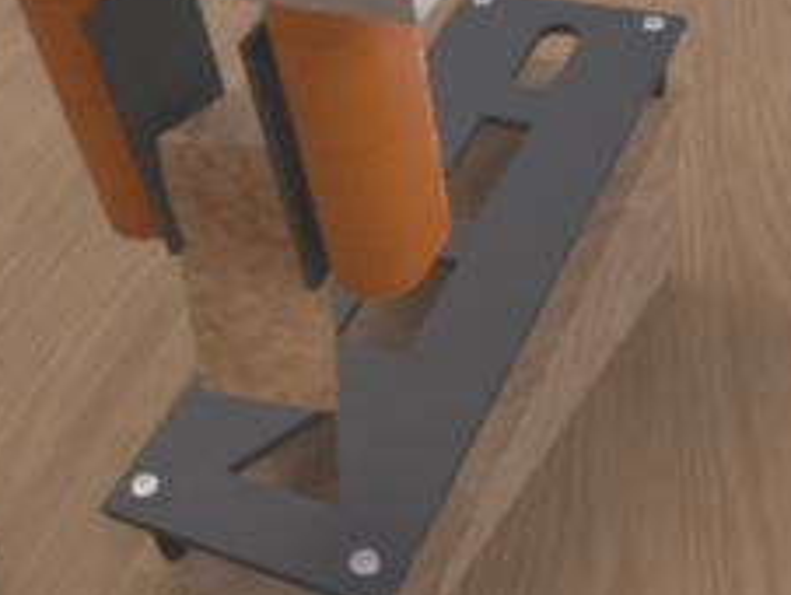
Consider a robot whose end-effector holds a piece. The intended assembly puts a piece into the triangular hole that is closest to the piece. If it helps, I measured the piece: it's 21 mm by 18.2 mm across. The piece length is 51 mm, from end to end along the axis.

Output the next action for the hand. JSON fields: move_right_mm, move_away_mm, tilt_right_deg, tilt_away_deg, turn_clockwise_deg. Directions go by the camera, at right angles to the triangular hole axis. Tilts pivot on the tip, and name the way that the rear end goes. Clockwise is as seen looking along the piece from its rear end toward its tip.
{"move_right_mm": -1.5, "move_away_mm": -1.6, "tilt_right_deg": -7, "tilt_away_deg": 4, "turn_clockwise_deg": 13}
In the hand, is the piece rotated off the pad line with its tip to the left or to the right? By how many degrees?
8° left
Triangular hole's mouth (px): (300, 458)
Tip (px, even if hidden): (282, 372)
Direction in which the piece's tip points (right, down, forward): [0.00, 0.70, 0.71]
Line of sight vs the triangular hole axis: 38°
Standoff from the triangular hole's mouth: 19.0 mm
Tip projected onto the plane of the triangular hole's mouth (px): (306, 447)
